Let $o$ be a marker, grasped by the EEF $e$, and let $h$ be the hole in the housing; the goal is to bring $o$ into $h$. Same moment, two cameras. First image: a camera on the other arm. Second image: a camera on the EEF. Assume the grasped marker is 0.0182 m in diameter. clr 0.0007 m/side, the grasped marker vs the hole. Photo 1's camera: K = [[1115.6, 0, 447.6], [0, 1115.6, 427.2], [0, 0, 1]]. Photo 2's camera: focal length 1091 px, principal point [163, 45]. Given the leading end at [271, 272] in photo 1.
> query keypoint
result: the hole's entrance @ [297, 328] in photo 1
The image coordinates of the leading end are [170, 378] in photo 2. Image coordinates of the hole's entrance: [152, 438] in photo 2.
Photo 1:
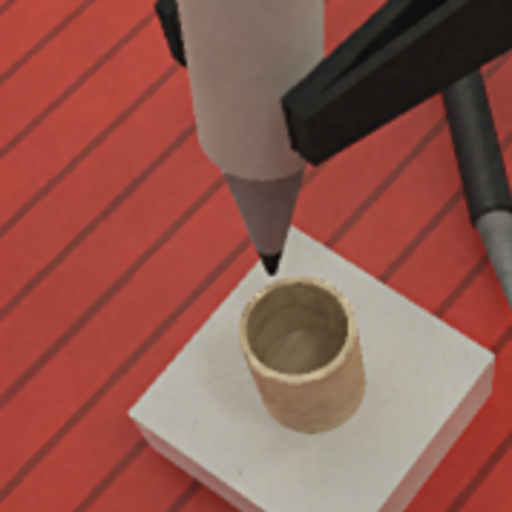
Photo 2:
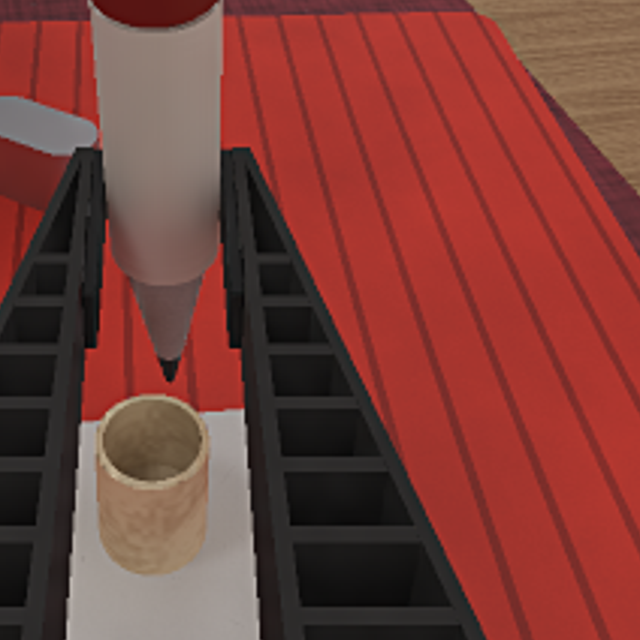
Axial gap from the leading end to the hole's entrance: 17.7 mm
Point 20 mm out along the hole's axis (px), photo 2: [151, 368]
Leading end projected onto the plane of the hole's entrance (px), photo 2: [169, 440]
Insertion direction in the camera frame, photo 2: [0.00, 0.85, 0.53]
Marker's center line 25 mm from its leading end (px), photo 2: [166, 294]

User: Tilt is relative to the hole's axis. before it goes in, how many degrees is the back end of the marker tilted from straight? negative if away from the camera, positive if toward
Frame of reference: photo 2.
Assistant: +6.9°

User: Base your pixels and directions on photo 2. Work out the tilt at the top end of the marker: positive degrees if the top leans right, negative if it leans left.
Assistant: -1.5°
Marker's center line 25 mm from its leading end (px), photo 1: [265, 186]
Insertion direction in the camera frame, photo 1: [0.00, 0.35, 0.94]
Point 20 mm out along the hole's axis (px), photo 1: [283, 278]

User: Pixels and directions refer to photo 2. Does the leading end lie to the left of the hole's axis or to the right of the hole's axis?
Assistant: Right
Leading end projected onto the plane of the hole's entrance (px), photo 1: [285, 316]

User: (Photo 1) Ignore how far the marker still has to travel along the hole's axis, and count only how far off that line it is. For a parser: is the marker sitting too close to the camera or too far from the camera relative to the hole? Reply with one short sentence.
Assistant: It is too far from the camera.
